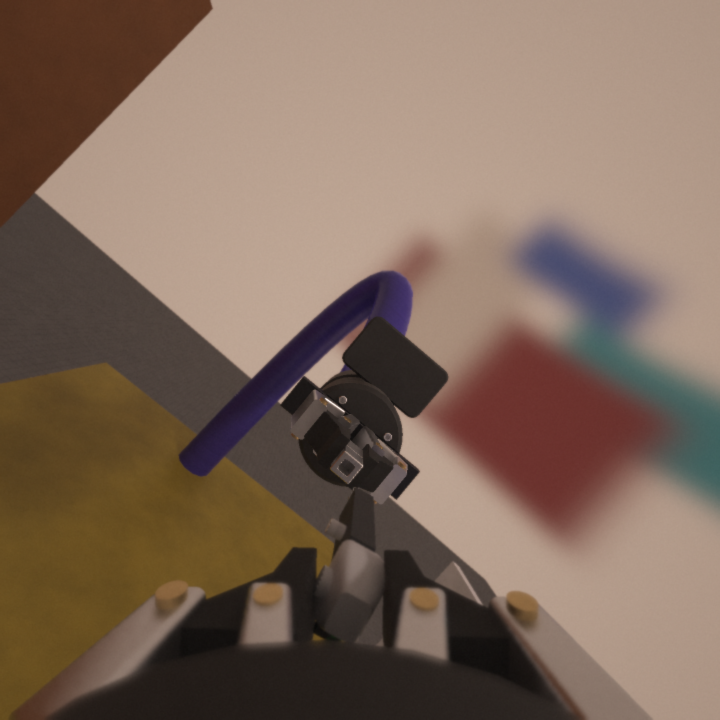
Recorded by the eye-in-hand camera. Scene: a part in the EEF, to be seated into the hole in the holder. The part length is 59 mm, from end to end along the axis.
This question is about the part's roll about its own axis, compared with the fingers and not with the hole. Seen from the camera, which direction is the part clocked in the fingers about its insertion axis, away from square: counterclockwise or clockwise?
clockwise
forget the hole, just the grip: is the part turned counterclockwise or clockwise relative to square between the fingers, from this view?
clockwise
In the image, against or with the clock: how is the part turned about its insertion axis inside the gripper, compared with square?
with the clock
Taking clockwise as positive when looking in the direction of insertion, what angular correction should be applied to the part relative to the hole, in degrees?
11°
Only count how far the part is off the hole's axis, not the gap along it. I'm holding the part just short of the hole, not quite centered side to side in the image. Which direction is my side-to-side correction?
Leftward.
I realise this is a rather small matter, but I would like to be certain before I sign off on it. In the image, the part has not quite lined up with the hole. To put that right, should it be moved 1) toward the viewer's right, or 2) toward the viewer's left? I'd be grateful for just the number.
2
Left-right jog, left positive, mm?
5 mm
